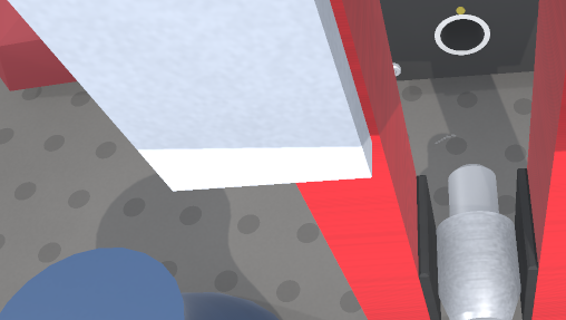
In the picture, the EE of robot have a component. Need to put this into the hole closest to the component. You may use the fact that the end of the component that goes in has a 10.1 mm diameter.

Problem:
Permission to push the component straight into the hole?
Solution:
Yes. It's lined up and straight, so guide it straight in.

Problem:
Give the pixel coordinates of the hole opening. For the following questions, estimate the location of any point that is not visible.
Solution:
(462, 35)

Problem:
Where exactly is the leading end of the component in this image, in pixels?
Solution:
(471, 173)

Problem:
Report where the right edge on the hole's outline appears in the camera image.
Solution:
(484, 33)

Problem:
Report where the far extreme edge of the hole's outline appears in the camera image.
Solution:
(463, 50)

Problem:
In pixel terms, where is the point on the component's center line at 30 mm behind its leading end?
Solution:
(480, 304)

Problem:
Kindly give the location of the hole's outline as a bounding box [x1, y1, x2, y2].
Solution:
[440, 18, 484, 51]

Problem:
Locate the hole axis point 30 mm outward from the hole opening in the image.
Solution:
(469, 134)

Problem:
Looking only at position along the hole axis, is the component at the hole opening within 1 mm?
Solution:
No

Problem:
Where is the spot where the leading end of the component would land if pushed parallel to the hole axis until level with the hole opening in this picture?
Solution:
(462, 34)
